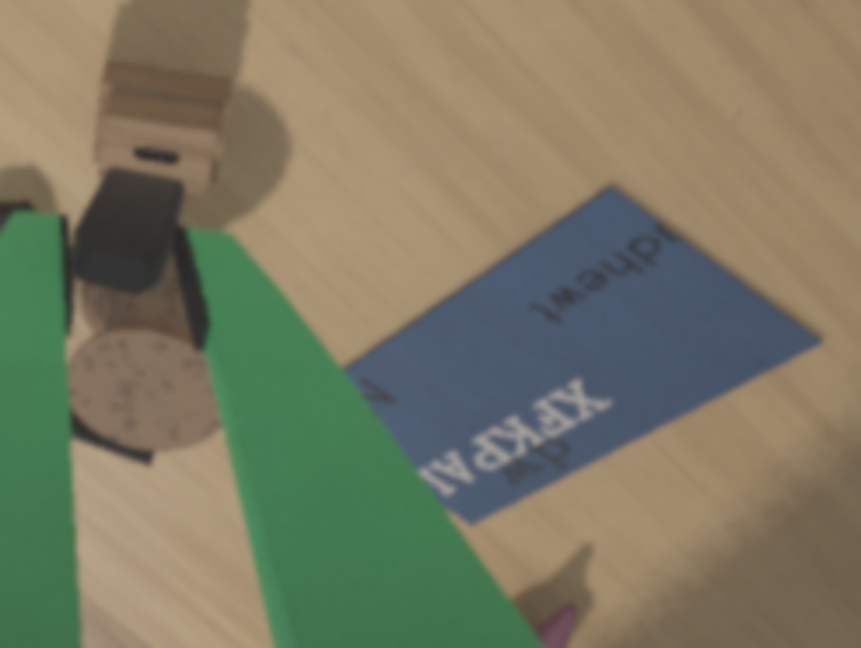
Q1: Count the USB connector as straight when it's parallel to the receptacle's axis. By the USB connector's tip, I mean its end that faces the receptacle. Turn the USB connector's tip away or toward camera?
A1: toward
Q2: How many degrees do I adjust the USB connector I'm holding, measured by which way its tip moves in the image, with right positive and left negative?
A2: -4.8°
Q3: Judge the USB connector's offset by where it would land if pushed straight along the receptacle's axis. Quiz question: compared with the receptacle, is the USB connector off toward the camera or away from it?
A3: Toward it
